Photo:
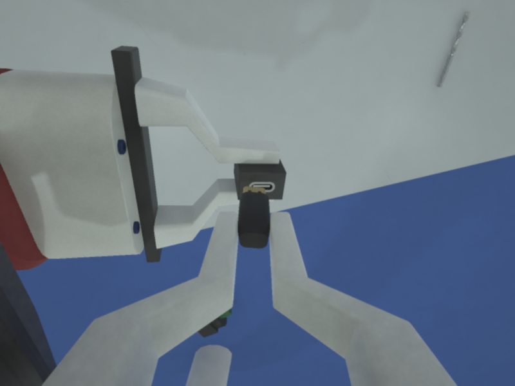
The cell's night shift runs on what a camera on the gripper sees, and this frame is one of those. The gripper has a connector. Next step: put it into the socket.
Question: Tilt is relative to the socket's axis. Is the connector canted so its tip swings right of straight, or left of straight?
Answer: Right
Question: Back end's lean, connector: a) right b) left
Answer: b
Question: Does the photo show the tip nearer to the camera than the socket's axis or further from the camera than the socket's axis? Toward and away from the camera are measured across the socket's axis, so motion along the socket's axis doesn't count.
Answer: Nearer
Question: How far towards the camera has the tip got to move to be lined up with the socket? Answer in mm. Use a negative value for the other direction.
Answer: -2.9
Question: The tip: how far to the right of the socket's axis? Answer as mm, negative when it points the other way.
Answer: -3.1
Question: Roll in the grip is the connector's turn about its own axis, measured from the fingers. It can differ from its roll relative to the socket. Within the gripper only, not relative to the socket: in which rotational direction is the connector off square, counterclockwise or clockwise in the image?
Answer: Clockwise
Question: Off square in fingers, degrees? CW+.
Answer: +6°
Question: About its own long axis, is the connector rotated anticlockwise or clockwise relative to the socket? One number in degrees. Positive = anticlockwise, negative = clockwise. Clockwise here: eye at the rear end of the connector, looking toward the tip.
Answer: -2
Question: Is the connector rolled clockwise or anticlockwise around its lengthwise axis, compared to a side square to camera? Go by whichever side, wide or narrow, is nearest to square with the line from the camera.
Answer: Clockwise
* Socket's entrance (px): [261, 187]
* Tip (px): [254, 189]
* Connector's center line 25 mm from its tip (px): [253, 233]
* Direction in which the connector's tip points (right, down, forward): [0.00, -0.55, 0.84]
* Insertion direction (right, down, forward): [-0.14, -0.54, 0.83]
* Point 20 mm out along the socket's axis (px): [271, 217]
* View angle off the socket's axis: 33°
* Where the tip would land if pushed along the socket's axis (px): [252, 183]
